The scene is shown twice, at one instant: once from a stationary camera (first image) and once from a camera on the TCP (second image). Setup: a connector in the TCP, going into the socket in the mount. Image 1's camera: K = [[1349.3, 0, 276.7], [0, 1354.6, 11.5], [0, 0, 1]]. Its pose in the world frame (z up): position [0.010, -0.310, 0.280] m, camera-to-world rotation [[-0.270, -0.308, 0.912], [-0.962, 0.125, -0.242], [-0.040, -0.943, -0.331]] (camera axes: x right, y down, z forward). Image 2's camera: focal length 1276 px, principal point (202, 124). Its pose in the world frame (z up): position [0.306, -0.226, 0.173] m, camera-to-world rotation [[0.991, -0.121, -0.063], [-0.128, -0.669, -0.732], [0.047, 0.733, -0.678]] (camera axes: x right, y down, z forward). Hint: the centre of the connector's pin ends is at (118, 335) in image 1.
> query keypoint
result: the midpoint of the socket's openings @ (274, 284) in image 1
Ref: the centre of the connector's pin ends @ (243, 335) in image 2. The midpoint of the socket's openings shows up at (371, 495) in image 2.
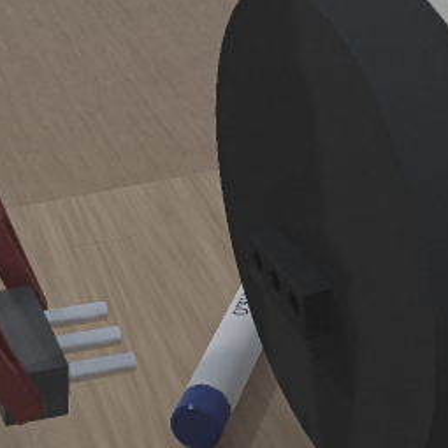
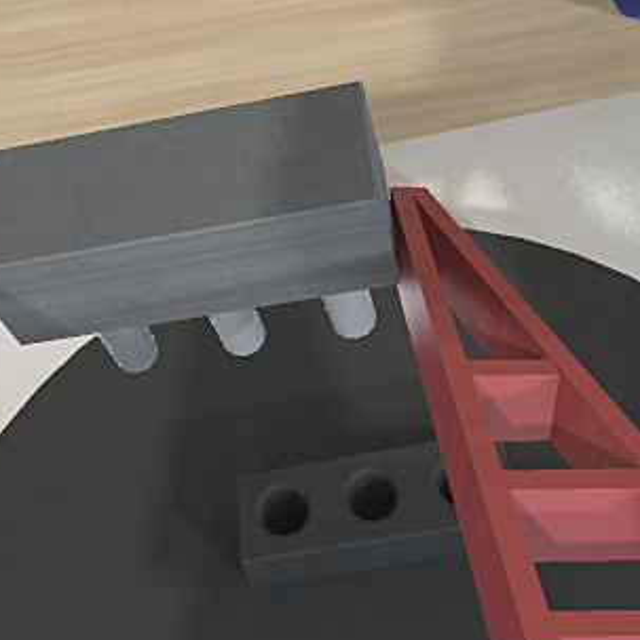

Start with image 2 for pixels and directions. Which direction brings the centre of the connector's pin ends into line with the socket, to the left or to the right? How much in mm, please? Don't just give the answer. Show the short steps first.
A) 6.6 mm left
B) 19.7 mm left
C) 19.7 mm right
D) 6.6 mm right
Leading end at (243, 335), socket at (371, 495)
Gap along the axis ≈ 44.6 mm
Pushed straight in, it lands at (324, 512)
Its miss has a component of 49.9 px to the left
Scale that way ≈ 7.52 px/mm
Offset = 49.9 / 7.52 = 6.6 mm
Answer: D
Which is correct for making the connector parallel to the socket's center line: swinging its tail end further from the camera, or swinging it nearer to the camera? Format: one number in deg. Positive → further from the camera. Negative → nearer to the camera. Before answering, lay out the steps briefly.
If it were straight, the connector would be seen about 35° from end-on
It's seen about 29° from end-on
Its tail end leans 35 - 29 = 6° nearer to the camera, so its leading end points further from the camera
Answer: +6
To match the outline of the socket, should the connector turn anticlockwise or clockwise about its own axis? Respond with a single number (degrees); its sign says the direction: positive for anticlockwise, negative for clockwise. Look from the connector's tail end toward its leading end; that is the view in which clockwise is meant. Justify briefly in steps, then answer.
Across its leading end, its midline runs from (118, 355) to (374, 315)
Matched to the socket, that would run from (118, 359) to (373, 311)
So it's rolled about 2° clockwise
Answer: +2
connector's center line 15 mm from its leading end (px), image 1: (58, 345)
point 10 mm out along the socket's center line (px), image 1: (239, 293)
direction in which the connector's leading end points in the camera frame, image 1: [0.92, -0.07, 0.39]
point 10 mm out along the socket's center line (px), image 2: (358, 460)
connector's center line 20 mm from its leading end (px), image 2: (197, 243)
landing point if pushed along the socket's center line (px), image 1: (284, 291)
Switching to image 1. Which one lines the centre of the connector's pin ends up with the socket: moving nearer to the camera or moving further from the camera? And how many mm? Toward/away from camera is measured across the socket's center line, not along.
6.2 mm further
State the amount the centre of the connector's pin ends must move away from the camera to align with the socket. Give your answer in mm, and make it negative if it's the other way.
+6.2
